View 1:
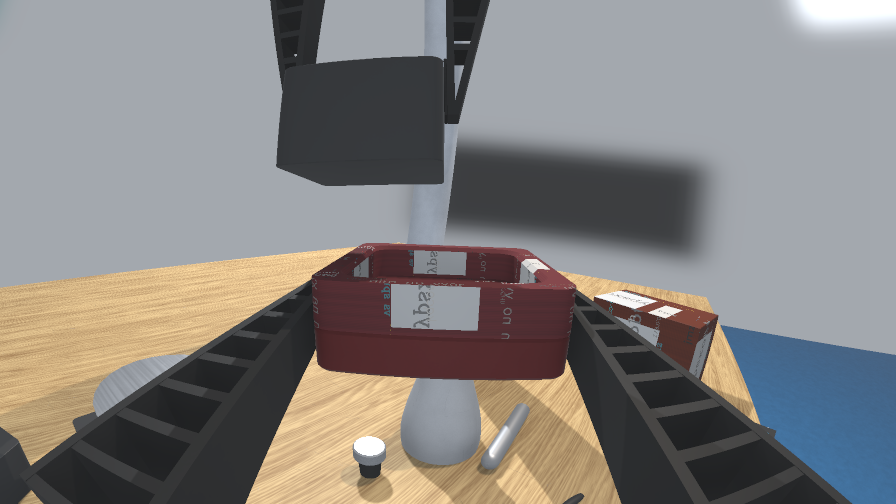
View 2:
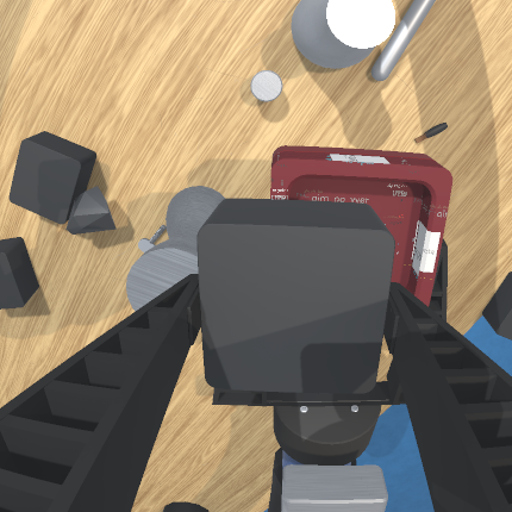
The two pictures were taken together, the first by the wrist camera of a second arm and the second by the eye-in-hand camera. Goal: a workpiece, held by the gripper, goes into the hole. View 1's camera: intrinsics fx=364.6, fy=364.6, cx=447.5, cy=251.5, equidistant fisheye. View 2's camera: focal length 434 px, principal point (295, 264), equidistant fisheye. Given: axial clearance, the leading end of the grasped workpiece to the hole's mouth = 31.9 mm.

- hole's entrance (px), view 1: (444, 259)
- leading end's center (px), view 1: (370, 175)
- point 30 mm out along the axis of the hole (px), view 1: (447, 181)
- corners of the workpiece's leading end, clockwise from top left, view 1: (271, 165), (442, 159), (444, 184), (325, 186)
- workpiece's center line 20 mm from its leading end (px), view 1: (372, 126)
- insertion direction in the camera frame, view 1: [-0.04, 0.99, 0.16]
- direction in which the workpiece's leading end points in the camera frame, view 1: [0.00, 1.00, 0.05]
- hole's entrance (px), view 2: (358, 248)
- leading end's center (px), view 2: (293, 273)
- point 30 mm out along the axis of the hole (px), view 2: (370, 280)
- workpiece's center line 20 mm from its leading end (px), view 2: (293, 295)
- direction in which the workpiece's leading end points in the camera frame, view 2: [0.00, -0.35, 0.94]
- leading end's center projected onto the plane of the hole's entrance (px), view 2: (291, 240)
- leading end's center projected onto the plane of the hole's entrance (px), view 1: (368, 255)
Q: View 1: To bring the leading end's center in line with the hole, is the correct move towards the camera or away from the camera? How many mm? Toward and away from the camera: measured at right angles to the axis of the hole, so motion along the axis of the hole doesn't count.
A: 6.6 mm towards
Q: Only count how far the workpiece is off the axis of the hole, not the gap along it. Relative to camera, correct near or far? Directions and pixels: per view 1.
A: Near
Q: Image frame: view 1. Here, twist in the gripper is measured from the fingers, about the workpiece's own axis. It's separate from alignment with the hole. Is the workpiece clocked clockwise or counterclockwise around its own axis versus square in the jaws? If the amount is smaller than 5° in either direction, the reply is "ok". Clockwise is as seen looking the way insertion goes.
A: ok
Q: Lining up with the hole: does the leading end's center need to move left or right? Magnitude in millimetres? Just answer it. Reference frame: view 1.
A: 29.9 mm right
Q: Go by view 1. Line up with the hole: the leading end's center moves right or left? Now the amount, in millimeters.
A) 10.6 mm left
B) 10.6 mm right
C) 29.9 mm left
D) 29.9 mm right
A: D
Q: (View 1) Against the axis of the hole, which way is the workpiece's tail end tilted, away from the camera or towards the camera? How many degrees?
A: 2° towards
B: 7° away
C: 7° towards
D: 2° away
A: B
